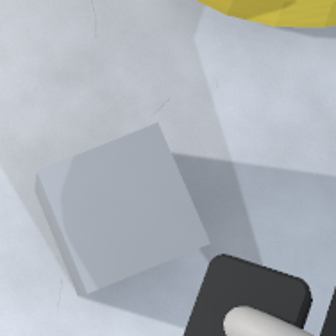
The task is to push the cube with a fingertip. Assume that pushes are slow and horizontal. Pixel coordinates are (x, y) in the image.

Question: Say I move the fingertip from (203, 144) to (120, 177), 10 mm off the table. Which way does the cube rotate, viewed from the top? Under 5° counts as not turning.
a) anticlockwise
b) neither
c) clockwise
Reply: a
